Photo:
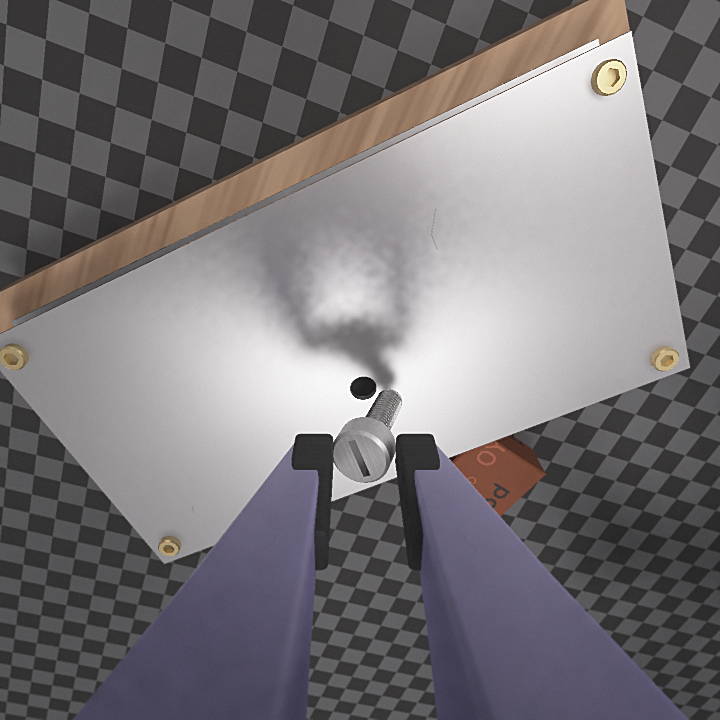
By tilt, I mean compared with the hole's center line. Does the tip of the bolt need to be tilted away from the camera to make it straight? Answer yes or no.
no
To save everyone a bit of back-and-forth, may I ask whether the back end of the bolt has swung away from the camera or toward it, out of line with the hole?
Toward
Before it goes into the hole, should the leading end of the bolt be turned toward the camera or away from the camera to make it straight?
toward
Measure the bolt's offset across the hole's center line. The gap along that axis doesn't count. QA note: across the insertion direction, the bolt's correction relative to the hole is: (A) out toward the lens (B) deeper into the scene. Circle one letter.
A
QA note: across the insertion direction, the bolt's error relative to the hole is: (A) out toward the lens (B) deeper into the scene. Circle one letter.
B
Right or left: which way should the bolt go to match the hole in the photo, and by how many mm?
Left, 5.7 mm
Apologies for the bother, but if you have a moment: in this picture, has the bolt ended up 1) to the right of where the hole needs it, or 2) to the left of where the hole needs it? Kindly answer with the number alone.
1
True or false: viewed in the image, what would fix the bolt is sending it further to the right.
False
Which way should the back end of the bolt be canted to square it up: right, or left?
It should be canted right.
